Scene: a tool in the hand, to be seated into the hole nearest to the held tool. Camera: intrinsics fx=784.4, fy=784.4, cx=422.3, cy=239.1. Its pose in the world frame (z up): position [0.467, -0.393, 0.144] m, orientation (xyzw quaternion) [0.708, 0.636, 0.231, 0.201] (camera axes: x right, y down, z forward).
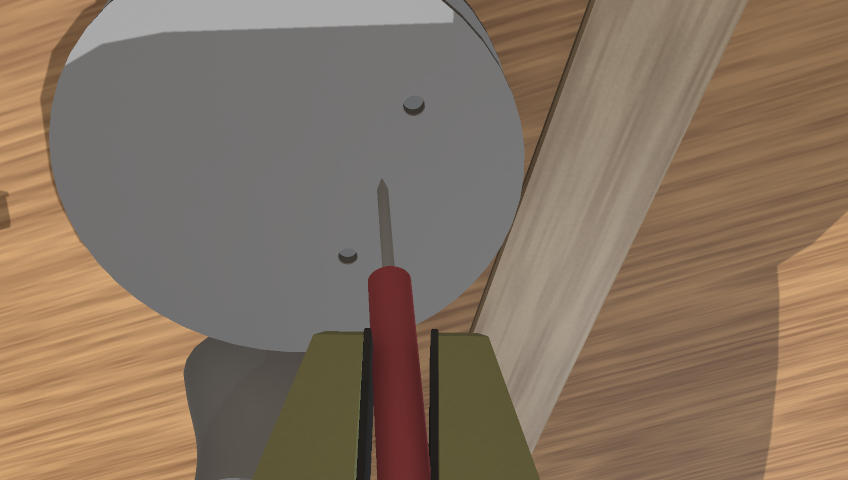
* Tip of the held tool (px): (381, 179)
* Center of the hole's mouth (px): (413, 105)
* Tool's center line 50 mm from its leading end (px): (400, 431)
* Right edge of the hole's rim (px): (424, 104)
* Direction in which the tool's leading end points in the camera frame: [-0.09, -0.69, 0.72]
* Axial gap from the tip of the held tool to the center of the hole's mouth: 10.0 mm
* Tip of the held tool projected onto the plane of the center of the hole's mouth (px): (380, 150)
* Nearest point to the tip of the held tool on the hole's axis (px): (417, 131)
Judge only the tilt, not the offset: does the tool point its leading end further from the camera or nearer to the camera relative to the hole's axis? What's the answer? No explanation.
Nearer
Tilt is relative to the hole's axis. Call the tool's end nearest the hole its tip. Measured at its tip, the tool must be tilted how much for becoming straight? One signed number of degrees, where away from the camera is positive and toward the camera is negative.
+8.5°
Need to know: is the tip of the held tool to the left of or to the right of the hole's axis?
Left
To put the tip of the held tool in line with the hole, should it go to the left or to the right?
Right
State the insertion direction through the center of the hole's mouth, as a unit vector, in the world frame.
[0.00, 0.00, -1.00]
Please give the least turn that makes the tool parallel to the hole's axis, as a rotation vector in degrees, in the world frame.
[0, -9, 0]
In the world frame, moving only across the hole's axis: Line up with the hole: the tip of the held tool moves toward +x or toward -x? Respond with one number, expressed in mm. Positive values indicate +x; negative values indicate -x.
-8.3
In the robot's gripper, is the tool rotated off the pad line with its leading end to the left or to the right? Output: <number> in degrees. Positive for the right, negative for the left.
-5.2
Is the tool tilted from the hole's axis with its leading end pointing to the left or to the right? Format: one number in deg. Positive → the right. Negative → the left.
-0.3
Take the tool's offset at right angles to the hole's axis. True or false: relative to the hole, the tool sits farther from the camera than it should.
True
